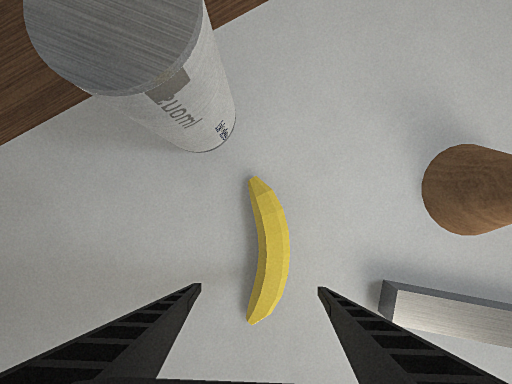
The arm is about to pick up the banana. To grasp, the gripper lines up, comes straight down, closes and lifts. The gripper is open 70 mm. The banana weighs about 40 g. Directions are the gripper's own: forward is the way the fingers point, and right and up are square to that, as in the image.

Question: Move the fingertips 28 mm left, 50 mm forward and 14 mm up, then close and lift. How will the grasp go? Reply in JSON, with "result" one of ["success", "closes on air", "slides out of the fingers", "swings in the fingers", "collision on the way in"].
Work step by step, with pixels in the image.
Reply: Open fingertips: (183, 245) and (268, 247)
Their height above the table: 14 mm
Way in: a finger hits the banana at (269, 252).
Answer: {"result": "collision on the way in"}
